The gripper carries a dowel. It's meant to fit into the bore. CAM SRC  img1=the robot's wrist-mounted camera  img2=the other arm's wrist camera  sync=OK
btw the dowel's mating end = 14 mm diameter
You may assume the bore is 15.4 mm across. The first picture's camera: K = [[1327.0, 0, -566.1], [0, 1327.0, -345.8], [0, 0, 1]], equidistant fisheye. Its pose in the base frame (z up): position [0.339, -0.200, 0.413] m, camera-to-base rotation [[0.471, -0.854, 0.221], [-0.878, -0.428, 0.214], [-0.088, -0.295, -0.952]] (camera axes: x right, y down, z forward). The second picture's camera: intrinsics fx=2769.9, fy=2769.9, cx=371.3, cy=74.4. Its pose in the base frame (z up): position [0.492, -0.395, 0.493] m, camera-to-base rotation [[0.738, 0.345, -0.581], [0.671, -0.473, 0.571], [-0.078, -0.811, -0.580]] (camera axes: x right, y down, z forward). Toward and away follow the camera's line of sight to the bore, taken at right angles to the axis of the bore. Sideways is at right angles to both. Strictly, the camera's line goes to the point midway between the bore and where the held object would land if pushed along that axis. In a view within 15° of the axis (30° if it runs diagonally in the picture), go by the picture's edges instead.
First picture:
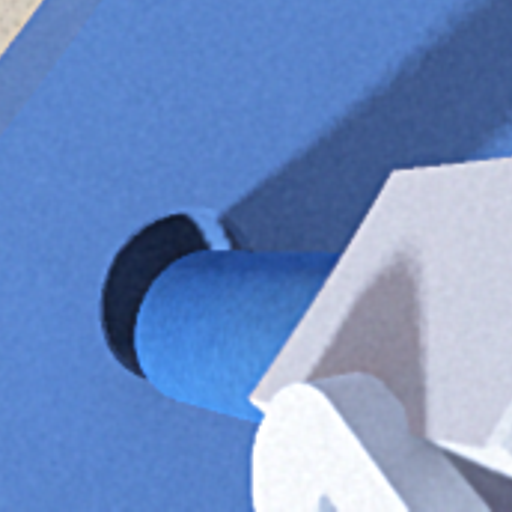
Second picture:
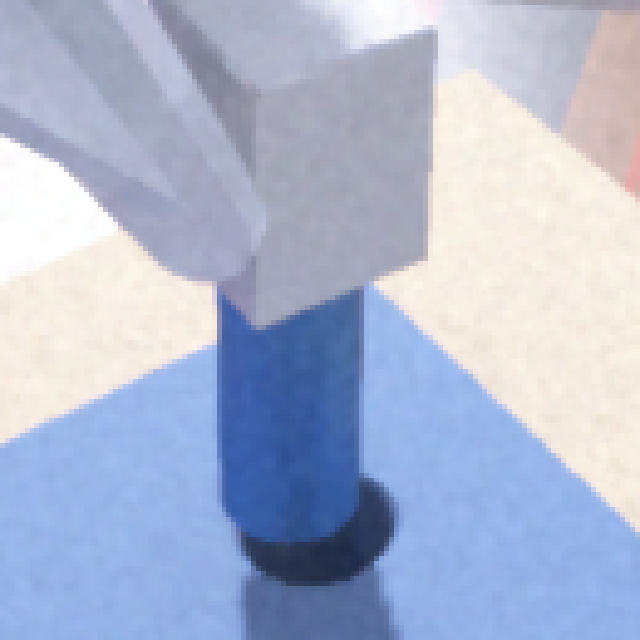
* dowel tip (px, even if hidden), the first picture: (196,325)
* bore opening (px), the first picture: (180,294)
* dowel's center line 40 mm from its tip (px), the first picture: (455,358)
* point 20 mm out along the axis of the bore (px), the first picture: (287,329)
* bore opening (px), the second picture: (316,525)
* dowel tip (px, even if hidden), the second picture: (289,502)
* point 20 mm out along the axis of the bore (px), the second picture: (297,374)
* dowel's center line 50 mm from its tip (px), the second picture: (291,98)
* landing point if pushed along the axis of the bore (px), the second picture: (292,524)
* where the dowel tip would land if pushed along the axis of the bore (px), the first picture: (182,319)

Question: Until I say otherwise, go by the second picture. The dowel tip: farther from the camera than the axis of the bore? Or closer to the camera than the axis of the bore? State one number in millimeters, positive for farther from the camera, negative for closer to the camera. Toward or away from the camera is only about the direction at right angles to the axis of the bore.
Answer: 0.6

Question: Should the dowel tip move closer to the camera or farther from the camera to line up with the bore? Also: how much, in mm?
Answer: closer, 0.6 mm

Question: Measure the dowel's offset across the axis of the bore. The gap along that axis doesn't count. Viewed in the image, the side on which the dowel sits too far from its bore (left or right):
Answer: Left

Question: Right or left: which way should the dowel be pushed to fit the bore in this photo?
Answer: It should be pushed to the right.

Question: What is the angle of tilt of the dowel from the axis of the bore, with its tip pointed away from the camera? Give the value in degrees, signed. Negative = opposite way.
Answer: 1

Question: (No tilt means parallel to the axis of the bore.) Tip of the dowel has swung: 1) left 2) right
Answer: 1
